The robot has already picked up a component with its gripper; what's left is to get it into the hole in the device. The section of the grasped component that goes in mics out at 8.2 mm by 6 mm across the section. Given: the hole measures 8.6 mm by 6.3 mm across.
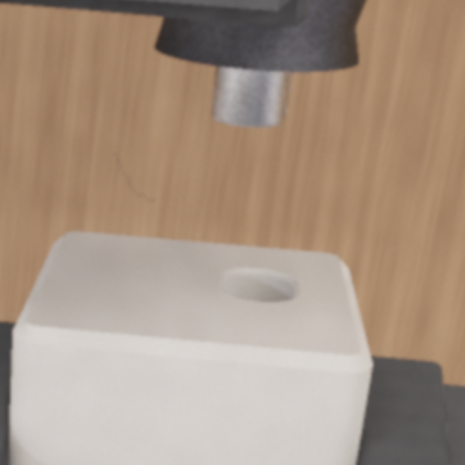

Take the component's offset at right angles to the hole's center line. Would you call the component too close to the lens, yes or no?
Yes

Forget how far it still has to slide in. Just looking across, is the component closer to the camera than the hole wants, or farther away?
closer

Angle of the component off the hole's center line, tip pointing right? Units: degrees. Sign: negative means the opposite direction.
0.0

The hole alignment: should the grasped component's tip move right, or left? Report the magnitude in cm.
0.3 cm right

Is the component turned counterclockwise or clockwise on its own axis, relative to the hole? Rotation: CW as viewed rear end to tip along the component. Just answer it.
clockwise

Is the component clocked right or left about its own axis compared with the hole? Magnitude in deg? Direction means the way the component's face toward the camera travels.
5.8° left

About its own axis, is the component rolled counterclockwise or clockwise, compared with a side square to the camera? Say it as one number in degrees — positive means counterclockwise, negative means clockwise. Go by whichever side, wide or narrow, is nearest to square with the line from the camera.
-4.2

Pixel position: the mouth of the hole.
[259, 284]

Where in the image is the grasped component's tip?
[248, 117]

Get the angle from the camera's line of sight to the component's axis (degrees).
79.1

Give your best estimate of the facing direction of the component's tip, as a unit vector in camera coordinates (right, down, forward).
[-0.05, 0.90, 0.43]

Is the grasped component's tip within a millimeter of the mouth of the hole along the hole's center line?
no

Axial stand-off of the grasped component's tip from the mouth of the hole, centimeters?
1.5 cm

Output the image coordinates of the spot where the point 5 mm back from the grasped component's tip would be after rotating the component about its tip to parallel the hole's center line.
[255, 54]

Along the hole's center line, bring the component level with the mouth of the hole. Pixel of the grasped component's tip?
[229, 290]
